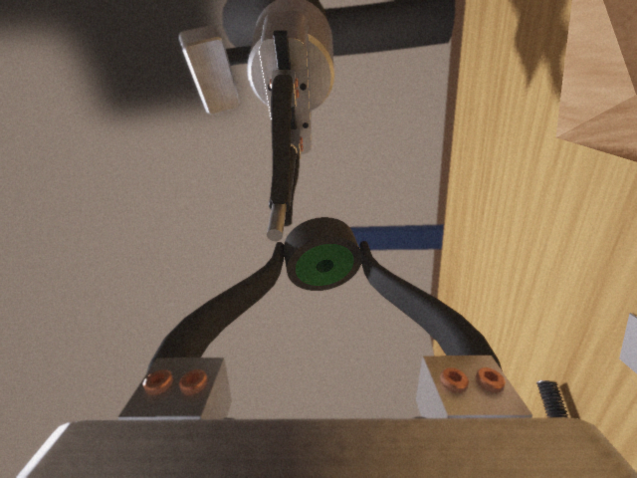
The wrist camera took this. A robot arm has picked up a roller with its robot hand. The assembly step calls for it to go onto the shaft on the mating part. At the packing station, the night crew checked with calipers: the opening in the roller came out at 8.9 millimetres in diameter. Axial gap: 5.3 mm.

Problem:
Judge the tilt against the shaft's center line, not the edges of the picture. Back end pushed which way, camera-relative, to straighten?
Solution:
Away from the camera.

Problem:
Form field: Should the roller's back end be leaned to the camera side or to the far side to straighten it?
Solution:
The back end should be leaned 2° to the far side.

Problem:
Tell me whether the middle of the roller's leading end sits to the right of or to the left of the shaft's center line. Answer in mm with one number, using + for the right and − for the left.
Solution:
23.7

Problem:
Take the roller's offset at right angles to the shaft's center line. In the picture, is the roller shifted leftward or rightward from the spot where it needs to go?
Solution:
It's shifted rightward.

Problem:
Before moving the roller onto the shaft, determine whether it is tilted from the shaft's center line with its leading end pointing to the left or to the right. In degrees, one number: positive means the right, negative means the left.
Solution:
-11

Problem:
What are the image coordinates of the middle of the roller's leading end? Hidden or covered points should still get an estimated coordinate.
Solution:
[318, 244]

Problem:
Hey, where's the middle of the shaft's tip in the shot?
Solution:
[274, 235]

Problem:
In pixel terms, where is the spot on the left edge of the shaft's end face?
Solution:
[266, 234]

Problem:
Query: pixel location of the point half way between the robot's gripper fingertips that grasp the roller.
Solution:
[321, 249]

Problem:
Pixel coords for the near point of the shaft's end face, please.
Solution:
[274, 229]

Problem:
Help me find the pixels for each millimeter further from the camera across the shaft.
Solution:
1.4

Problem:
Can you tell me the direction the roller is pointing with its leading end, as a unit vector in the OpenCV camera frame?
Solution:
[-0.19, -0.65, 0.73]

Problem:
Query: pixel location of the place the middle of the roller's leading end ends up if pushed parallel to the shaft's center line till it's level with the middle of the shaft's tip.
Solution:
[318, 238]
